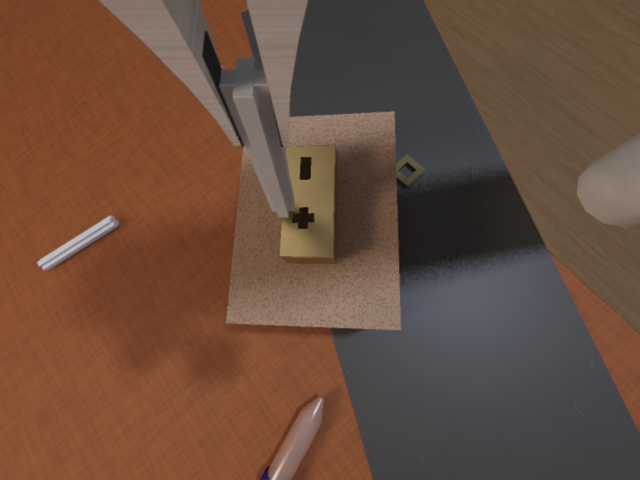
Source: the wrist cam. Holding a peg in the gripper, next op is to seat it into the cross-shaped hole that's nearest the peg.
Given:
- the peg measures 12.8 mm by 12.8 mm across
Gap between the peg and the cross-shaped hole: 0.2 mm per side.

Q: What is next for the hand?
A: Swing the peg's top 7 degrees left and 2 degrees toward the bottom of the picture, pivoting on its tip. Turn it 3 degrees clockwise, as seen from its top. Move the peg 10 mm right and 4 mm toward the bottom of the picture. Then slide it straight in.
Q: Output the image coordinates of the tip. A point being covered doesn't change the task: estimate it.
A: (283, 206)
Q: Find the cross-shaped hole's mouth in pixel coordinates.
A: (303, 217)
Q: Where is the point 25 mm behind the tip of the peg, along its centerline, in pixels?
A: (277, 187)
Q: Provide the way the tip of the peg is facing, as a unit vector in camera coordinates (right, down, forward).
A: [-0.01, 0.26, 0.97]
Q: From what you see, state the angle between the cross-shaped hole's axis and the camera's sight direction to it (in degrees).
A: 20
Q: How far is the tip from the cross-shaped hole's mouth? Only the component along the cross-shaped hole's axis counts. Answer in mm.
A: 8 mm
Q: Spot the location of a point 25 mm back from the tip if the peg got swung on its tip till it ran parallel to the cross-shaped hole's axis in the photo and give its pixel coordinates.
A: (271, 189)
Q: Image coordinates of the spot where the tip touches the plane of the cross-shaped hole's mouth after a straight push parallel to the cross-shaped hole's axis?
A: (287, 211)
